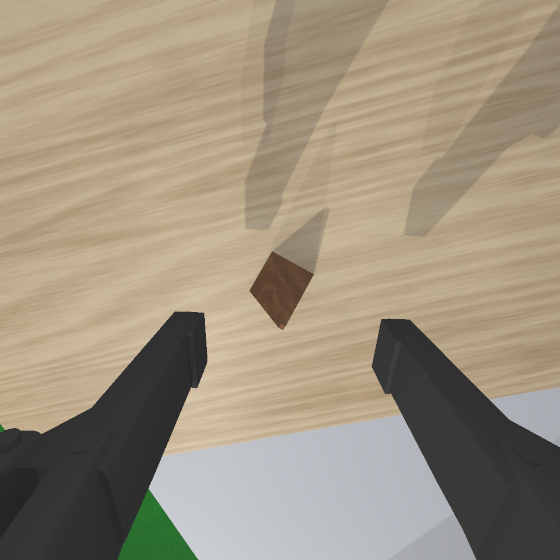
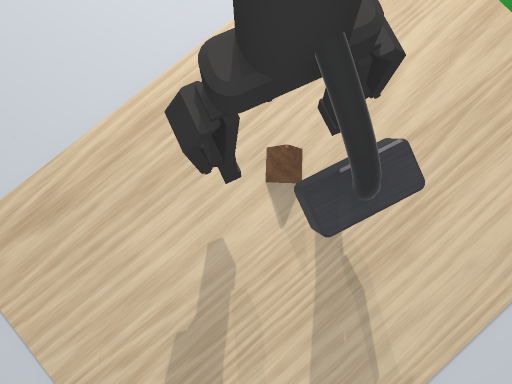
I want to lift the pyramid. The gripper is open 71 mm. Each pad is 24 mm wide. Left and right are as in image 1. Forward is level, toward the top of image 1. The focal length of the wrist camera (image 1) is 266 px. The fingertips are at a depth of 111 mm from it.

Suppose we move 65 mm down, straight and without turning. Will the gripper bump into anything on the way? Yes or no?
Yes

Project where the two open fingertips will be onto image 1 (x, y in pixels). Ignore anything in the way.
[232, 281] and [342, 285]

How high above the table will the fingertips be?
-9 mm

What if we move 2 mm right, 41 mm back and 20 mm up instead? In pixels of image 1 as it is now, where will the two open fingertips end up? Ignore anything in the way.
[208, 453] and [383, 458]

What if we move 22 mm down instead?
[217, 313] and [361, 318]

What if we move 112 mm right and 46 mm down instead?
[420, 292] and [541, 297]

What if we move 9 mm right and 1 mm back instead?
[228, 340] and [396, 345]

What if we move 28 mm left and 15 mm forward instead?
[130, 304] and [310, 310]

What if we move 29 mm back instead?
[212, 392] and [367, 396]

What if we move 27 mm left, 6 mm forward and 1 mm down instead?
[141, 323] and [313, 329]
